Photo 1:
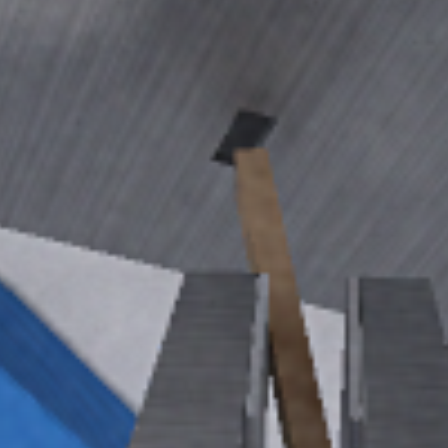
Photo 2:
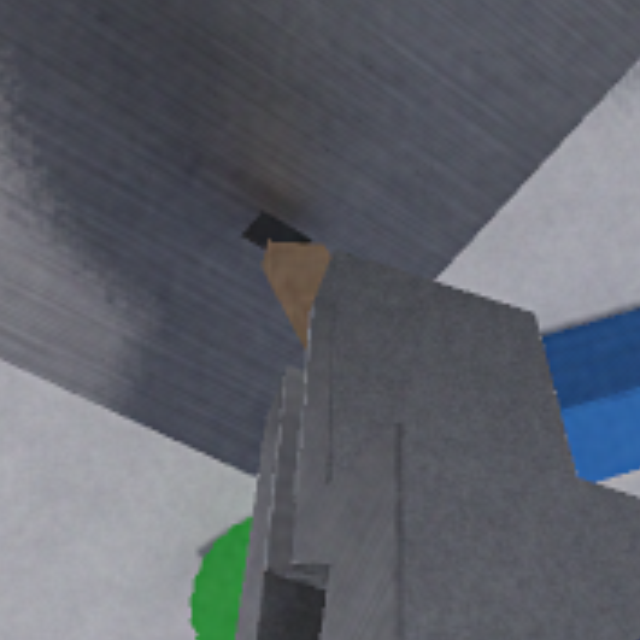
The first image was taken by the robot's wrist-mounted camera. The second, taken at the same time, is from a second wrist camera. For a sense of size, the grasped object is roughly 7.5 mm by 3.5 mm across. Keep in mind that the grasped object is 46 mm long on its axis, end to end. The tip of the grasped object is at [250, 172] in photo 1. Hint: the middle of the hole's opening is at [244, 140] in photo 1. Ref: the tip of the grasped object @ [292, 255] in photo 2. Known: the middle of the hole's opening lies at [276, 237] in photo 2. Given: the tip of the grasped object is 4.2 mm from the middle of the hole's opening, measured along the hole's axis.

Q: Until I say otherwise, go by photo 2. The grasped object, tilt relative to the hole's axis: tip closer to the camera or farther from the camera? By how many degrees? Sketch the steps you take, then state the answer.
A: Tip at [292, 255]
10 mm back along its center line: [320, 303]
If it were straight, that would be at [313, 311]
The difference has a component of 3.9 px closer to the camera
At about 6.75 px/mm, that's 3.9 / 6.75 = 0.6 mm
Its back end leans asin(0.6 / 10) = 3° that way, so its tip points farther from the camera
So: Farther, 3 deg

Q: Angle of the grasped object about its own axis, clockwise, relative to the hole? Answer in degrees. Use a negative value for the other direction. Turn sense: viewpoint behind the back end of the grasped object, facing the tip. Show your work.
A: Across its tip, its midline runs from [264, 253] to [320, 257]
Matched to the hole, that would run from [270, 242] to [314, 268]
So it's rolled about 24° counterclockwise
So: -24
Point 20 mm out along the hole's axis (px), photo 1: [252, 275]
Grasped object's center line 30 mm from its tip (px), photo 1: [297, 401]
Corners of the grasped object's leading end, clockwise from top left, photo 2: [268, 241], [323, 244], [316, 270], [261, 266]
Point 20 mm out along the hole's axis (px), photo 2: [317, 351]
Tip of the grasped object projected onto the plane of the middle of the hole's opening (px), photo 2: [284, 235]
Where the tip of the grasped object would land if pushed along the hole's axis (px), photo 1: [248, 146]
